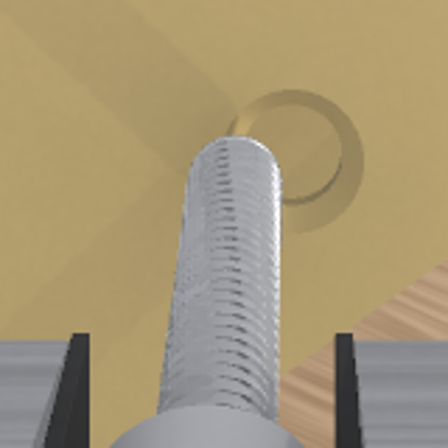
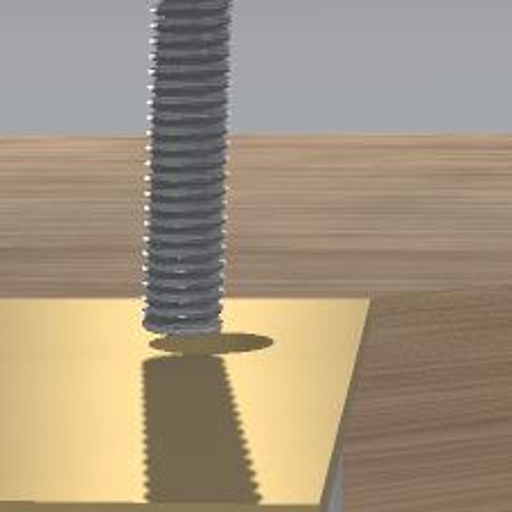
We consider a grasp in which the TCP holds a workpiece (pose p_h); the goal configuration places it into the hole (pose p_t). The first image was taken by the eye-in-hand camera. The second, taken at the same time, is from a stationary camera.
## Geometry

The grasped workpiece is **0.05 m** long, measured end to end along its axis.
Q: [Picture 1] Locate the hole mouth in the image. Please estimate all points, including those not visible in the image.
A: (292, 161)
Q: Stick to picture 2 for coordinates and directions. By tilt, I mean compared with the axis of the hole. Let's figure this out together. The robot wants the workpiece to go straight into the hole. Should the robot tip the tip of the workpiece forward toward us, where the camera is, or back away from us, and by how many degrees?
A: Forward toward us, 3 degrees.
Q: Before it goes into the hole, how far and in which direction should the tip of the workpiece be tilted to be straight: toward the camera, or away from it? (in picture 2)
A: 3° toward the camera
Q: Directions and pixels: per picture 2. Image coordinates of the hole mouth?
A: (211, 342)
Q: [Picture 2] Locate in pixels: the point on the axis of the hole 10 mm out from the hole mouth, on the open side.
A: (209, 240)
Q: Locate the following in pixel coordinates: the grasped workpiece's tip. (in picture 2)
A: (182, 328)
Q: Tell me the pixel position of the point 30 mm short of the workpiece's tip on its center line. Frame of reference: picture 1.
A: (218, 396)
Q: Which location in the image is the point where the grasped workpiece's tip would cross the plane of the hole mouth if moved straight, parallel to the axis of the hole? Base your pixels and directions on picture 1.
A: (236, 168)
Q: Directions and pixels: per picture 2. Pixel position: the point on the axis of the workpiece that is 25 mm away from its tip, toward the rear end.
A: (191, 64)
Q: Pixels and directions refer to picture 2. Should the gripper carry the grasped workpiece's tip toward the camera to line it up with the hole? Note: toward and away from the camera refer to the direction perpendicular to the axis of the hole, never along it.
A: no
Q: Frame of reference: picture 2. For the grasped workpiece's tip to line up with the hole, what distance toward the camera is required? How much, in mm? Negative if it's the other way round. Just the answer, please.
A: -4
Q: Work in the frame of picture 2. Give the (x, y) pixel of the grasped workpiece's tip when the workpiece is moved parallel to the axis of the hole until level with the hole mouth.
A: (182, 350)
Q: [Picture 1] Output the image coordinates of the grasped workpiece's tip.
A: (235, 178)
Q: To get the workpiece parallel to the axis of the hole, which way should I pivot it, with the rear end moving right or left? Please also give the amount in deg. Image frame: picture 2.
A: left, 3 deg
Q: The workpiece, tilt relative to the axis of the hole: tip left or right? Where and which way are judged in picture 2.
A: left
